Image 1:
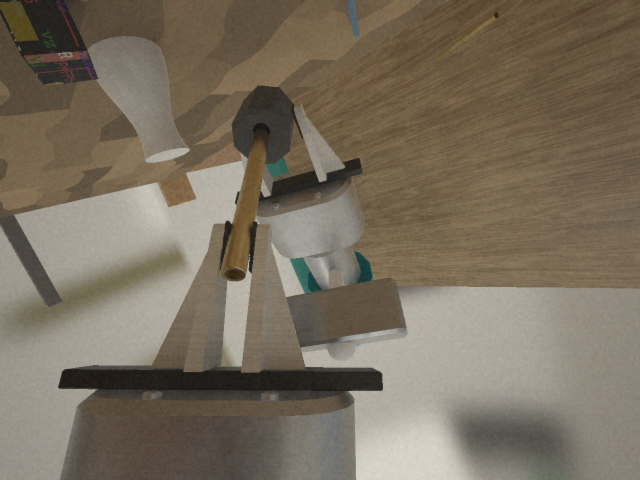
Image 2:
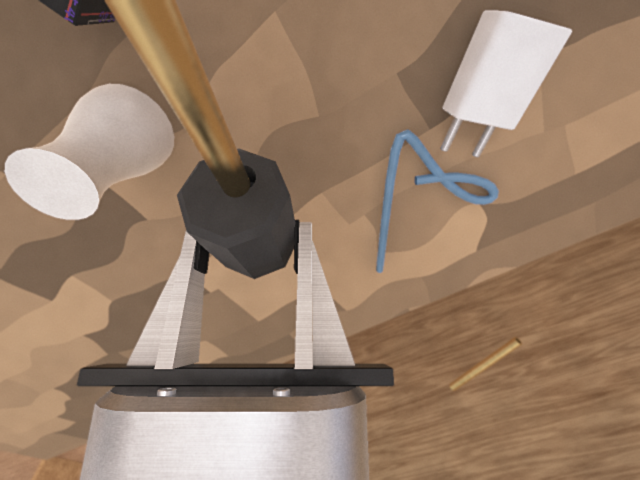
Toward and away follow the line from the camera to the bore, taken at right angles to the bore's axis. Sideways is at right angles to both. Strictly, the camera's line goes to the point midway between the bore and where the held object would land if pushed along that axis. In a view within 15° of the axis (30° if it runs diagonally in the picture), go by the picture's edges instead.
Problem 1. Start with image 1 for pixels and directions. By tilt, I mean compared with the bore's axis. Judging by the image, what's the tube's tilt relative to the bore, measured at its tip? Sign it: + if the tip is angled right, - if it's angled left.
-3°
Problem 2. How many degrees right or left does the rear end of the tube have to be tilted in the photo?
3° left.
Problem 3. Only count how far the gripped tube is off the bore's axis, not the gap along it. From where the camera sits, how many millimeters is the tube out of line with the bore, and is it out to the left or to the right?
1.0 mm, to the right
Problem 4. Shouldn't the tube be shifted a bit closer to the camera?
Yes
